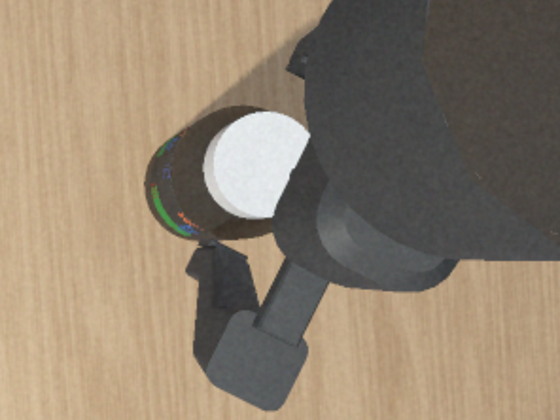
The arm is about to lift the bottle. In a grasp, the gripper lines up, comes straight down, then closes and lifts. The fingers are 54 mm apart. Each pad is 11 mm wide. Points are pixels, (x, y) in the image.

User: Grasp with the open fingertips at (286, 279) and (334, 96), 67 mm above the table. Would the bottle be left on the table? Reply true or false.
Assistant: true
